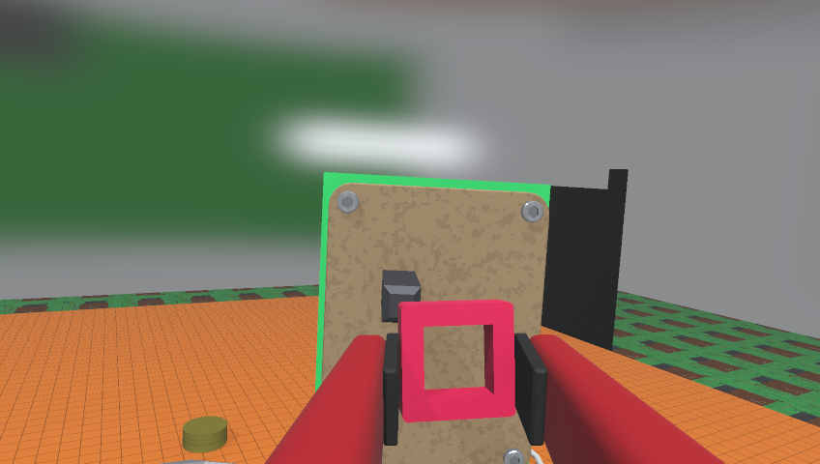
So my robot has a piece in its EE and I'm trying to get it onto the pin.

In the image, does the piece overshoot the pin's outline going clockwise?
No.
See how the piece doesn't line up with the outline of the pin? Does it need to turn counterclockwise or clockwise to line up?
clockwise
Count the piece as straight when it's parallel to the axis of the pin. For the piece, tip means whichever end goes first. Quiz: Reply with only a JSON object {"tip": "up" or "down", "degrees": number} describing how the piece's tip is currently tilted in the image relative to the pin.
{"tip": "down", "degrees": 8}
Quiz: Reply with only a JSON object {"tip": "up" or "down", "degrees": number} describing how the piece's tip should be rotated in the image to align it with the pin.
{"tip": "up", "degrees": 8}
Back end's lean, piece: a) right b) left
a
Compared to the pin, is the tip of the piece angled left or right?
Left.
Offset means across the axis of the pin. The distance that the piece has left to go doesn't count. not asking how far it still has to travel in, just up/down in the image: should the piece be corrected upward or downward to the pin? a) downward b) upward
b
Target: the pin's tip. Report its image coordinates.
(401,306)
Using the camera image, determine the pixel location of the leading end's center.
(451,354)
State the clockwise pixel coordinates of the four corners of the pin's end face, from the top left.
(390,293), (414,294), (412,318), (389,317)
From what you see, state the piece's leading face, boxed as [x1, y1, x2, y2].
[397, 298, 505, 412]
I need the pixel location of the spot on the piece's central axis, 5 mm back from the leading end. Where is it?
(457,359)
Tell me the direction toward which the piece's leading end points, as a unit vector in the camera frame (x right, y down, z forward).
[-0.13, 0.04, 0.99]
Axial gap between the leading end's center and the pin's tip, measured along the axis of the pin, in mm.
Can't tell exactly from nearly end-on: roughly 25 to 39 mm. A look from the side would settle it.
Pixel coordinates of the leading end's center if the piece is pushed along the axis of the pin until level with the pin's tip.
(435,317)
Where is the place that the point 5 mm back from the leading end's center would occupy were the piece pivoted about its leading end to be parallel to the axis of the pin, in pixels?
(455,363)
